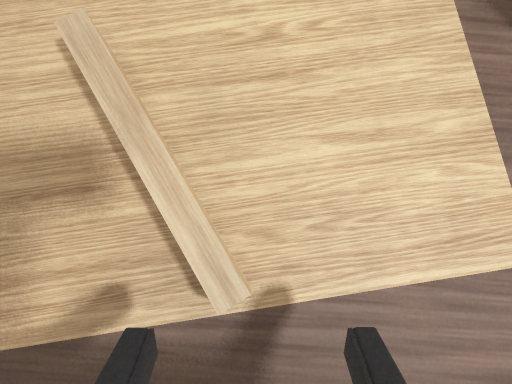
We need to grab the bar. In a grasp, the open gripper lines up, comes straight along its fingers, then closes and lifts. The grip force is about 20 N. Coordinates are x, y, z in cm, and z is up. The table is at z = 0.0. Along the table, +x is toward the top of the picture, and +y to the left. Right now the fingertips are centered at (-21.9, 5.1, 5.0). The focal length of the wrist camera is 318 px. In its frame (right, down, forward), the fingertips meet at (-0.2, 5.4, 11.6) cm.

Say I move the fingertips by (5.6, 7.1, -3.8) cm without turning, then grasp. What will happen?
A finger hits the bar on the way in.

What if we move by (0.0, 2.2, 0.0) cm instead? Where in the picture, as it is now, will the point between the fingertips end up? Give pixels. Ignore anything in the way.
(192, 340)

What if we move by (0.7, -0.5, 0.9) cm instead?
(266, 324)
